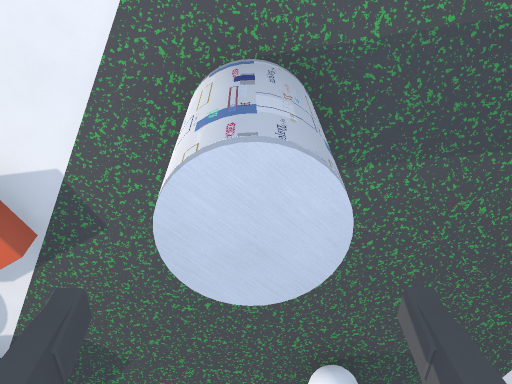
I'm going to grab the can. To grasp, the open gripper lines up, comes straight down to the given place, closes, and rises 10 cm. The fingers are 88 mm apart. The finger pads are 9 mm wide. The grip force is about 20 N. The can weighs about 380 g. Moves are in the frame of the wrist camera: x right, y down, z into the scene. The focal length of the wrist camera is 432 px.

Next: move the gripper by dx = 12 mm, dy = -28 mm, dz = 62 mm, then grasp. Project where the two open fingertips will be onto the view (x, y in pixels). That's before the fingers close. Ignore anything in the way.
[174, 200] and [380, 200]

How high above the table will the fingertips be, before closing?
83 mm

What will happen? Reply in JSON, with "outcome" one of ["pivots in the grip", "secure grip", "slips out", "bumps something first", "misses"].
{"outcome": "bumps something first"}

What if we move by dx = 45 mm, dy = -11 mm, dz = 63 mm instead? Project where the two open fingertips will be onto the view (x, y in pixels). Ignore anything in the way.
[252, 239] and [456, 239]

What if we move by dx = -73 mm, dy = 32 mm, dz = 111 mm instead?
[34, 309] and [197, 308]

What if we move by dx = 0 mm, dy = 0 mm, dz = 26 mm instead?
[119, 283] and [374, 282]

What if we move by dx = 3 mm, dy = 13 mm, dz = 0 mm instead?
[101, 348] and [411, 346]
